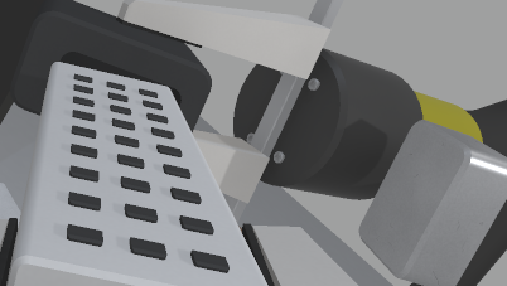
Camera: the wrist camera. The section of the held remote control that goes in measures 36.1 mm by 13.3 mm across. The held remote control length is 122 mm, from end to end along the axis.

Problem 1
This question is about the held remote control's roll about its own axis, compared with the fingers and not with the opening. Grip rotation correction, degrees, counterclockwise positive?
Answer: +12°
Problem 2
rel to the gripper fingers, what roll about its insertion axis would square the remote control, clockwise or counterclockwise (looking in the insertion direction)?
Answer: counterclockwise
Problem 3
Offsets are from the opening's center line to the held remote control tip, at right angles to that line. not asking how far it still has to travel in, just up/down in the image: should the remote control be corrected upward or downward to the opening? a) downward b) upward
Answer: a
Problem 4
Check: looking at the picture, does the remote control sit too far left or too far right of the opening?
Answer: Too far left
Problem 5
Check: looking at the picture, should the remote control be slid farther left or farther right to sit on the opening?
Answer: Farther right
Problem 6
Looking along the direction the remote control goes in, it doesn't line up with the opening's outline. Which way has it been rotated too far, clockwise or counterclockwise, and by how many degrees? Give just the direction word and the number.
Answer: counterclockwise 7
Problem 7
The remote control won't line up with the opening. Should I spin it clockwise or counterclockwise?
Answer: Spin it 7° clockwise.
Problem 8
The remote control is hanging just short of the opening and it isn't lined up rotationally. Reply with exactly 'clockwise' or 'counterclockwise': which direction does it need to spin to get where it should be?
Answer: clockwise
